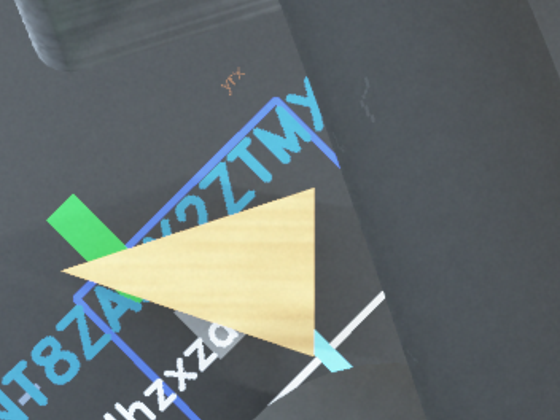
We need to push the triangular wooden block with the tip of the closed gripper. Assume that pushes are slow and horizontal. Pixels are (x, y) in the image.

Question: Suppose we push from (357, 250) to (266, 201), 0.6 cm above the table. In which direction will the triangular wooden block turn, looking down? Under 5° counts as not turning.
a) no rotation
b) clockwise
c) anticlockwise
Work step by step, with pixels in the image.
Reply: In the image, it goes mostly left.
The center of mass is at (225, 271).
The push's line passes above the center of mass.
Pushing left, above the center of mass, turns it counterclockwise.
Answer: c
